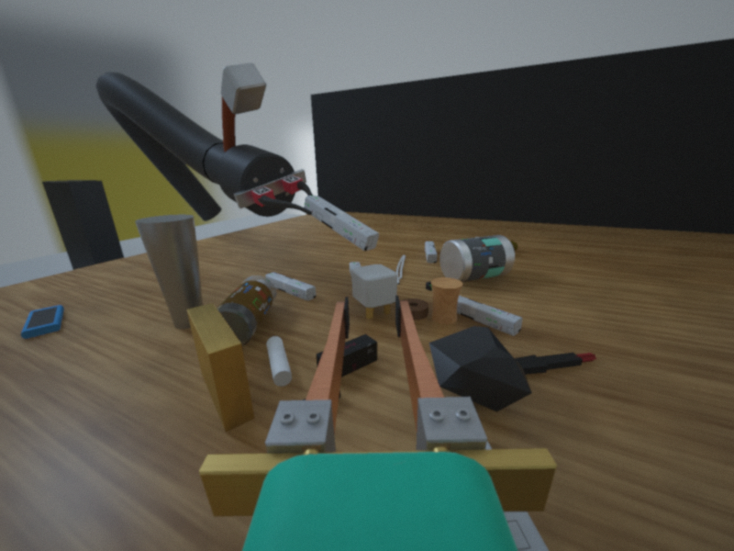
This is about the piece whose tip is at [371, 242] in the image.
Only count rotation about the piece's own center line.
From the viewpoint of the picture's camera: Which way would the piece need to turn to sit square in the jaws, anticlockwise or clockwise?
anticlockwise
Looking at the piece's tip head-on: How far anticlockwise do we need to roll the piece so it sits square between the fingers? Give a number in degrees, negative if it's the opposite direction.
16
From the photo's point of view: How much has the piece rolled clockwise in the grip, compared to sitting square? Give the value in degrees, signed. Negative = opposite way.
16
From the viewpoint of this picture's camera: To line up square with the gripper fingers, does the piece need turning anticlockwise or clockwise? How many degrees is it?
16° anticlockwise
